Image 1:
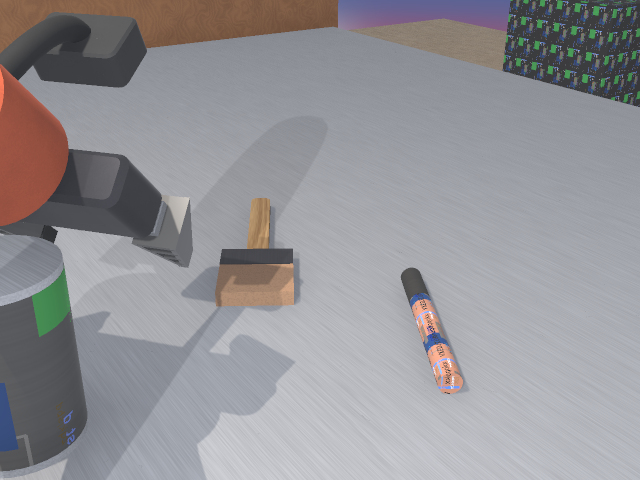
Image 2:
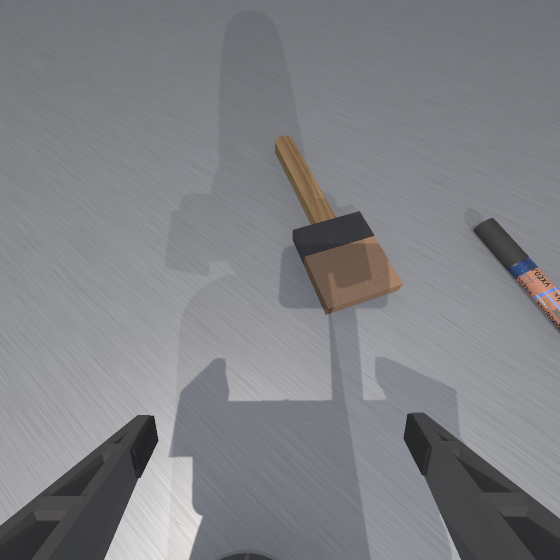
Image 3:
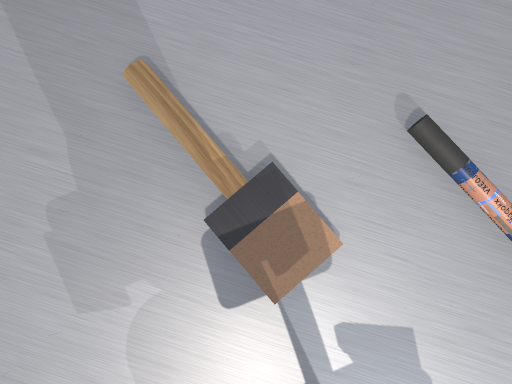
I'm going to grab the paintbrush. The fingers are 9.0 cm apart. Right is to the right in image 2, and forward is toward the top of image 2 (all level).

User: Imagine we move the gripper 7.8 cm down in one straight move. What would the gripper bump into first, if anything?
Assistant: The can

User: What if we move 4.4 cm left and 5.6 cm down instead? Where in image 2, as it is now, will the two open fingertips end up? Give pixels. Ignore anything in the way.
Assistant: (115, 426) and (282, 425)

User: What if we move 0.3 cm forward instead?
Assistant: (158, 417) and (402, 415)
